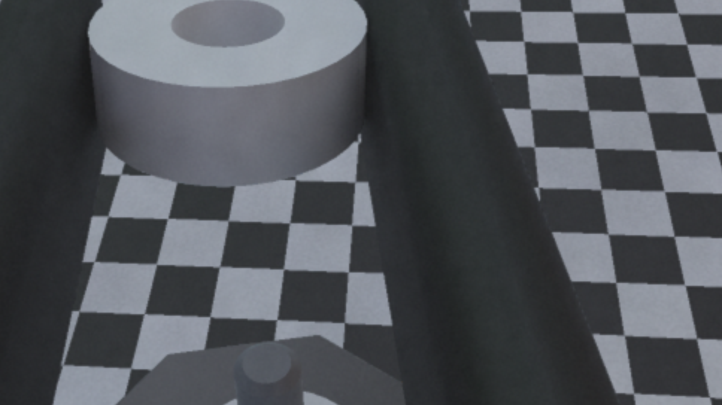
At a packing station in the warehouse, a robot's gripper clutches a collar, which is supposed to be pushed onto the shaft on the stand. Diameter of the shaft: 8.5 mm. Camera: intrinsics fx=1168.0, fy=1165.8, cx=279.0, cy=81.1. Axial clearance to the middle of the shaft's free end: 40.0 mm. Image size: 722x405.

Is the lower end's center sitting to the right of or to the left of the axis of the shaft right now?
left

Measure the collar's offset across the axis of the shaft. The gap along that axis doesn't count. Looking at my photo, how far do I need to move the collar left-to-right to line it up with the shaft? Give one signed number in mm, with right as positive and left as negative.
+1.1 mm

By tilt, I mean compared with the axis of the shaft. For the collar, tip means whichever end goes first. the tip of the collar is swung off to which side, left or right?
left

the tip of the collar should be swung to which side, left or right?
right

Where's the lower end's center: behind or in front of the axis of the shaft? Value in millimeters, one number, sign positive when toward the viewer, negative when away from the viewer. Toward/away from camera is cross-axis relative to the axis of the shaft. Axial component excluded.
-0.5

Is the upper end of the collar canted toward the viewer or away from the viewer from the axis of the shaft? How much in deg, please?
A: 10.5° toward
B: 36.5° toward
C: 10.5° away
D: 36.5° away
C

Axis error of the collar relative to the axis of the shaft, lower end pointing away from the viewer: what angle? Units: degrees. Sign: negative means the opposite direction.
-10.5
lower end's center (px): (231,115)
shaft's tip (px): (266,363)
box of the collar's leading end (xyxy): [98, 57, 364, 187]
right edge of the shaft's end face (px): (291,360)
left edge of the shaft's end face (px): (242,365)
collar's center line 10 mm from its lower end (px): (228,27)
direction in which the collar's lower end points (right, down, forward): [0.01, 0.88, 0.47]
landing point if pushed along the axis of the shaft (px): (257,361)
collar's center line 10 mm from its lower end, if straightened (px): (223,37)
